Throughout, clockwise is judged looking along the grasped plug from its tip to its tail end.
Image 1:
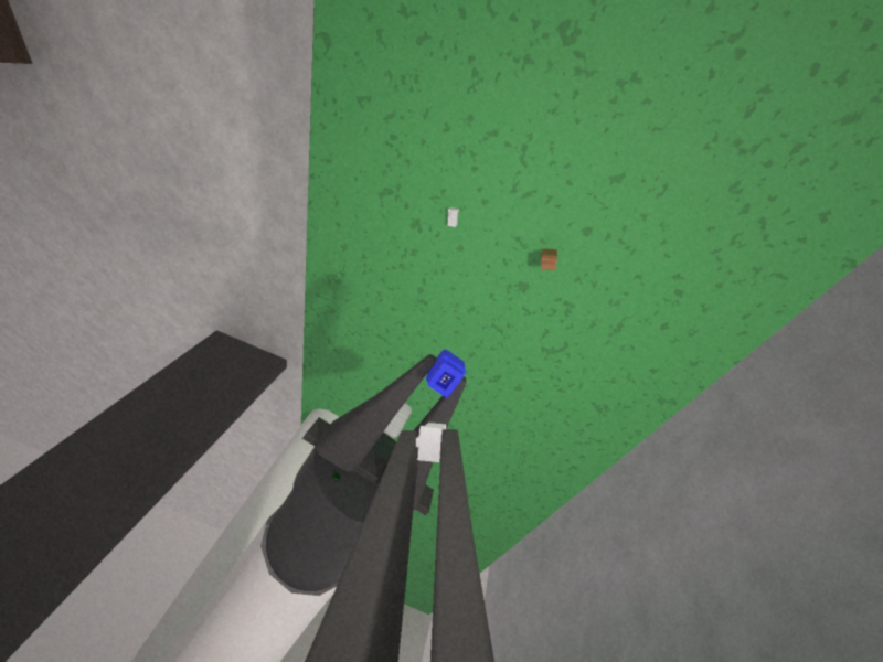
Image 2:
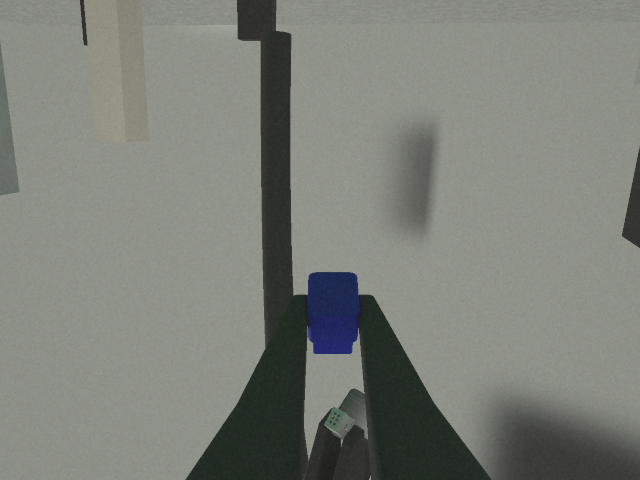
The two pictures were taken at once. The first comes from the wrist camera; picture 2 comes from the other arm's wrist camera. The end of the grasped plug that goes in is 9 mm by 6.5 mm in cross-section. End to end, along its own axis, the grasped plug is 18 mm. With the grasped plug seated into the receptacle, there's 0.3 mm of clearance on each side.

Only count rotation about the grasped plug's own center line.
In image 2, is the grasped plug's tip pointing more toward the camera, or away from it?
Toward
